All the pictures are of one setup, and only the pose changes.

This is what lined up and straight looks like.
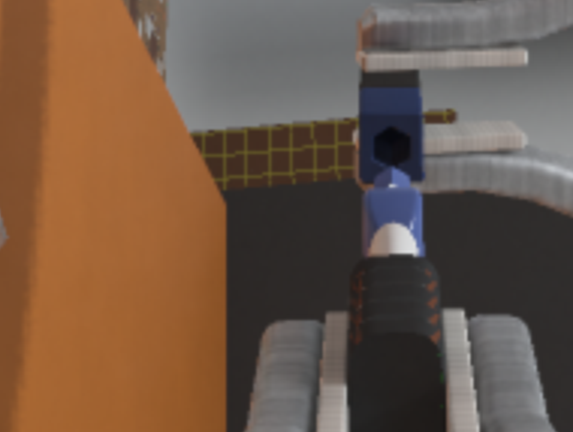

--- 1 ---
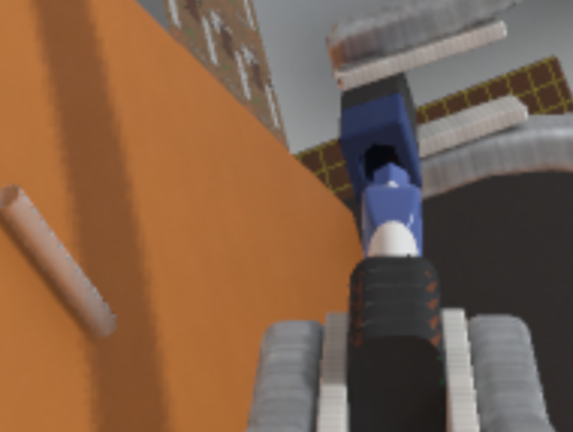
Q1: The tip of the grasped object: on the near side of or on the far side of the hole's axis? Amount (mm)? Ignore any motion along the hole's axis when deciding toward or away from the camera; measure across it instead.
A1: near side, 0.1 mm

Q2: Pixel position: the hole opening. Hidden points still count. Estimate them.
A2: (380, 164)

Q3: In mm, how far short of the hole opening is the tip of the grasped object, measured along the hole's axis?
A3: 5.9 mm

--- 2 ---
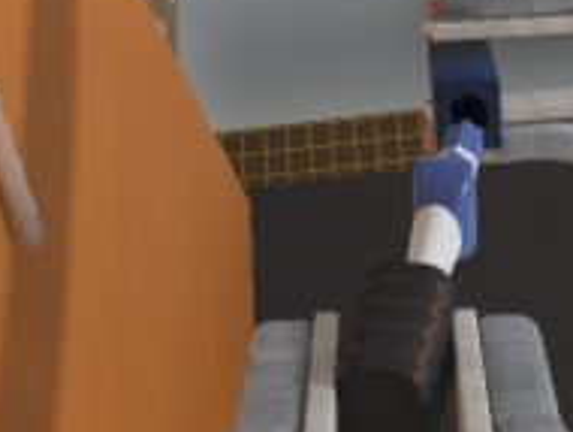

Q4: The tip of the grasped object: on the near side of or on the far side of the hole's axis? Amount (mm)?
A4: near side, 1.6 mm

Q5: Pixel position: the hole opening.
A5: (468, 115)

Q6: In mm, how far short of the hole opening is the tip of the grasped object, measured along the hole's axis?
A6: 12.1 mm

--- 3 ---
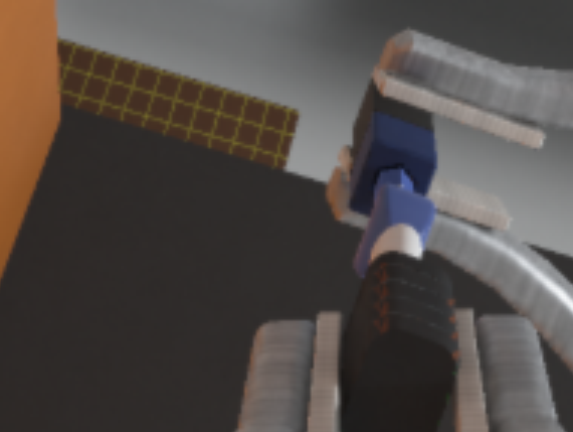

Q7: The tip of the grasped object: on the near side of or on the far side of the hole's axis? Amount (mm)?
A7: near side, 0.1 mm

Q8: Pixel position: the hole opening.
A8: (393, 186)

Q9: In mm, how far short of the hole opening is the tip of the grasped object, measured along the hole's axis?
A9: 0.2 mm
